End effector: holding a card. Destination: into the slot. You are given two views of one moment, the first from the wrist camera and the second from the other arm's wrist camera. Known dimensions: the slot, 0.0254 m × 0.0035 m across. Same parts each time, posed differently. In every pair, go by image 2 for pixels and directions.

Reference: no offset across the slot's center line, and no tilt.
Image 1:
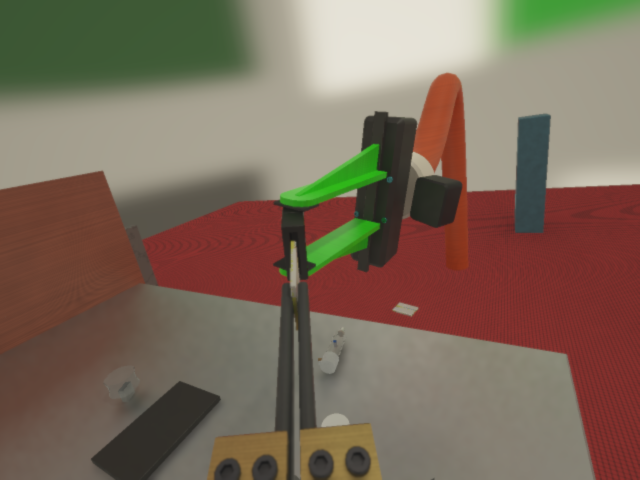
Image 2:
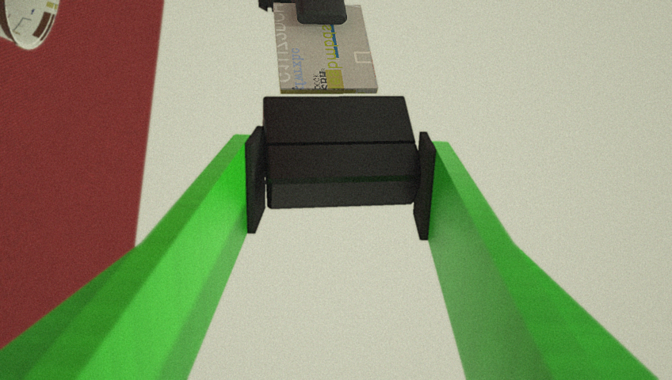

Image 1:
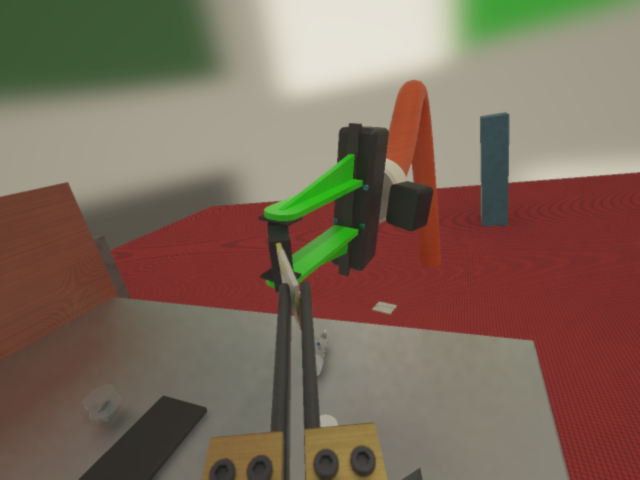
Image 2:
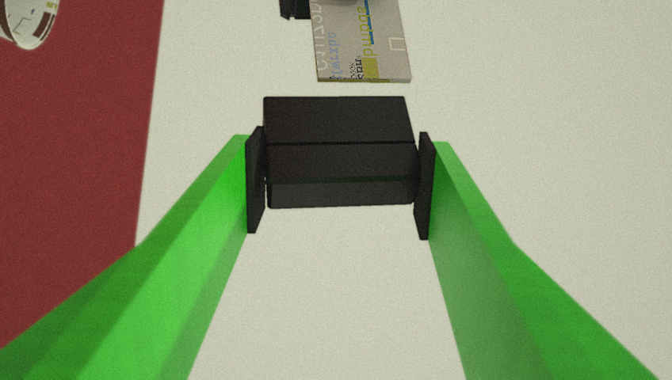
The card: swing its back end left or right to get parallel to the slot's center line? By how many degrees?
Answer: 2 degrees left
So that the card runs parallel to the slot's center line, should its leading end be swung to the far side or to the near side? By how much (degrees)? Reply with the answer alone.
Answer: 9 degrees to the near side
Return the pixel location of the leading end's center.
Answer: (365,80)
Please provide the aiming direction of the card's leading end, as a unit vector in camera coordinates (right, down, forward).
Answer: [0.10, 0.91, -0.41]
